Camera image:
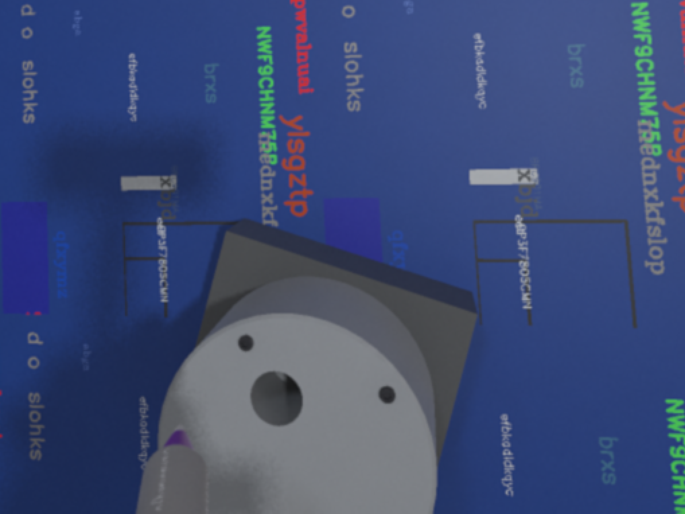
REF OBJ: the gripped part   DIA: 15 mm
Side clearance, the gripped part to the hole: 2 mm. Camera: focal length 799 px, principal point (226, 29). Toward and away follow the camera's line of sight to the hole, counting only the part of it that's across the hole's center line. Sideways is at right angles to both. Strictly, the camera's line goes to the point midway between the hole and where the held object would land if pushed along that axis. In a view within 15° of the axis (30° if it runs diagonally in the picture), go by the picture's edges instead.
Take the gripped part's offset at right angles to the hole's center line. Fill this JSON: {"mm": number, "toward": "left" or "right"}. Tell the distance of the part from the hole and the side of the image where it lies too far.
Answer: {"mm": 20.0, "toward": "left"}
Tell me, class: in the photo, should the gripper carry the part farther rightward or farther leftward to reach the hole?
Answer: It should carry it farther rightward.
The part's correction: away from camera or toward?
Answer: Away from the camera.
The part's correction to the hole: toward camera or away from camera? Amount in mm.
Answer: Away from camera, 13.1 mm.
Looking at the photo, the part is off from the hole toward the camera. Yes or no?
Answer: Yes
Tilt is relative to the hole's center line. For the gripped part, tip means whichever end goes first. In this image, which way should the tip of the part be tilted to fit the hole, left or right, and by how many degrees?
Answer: Right, 12.6 degrees
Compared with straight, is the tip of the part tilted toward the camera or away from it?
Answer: The tip is tilted 8.2° away from the camera.
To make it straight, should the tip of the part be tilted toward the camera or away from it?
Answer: The tip should be tilted 8.2° toward the camera.
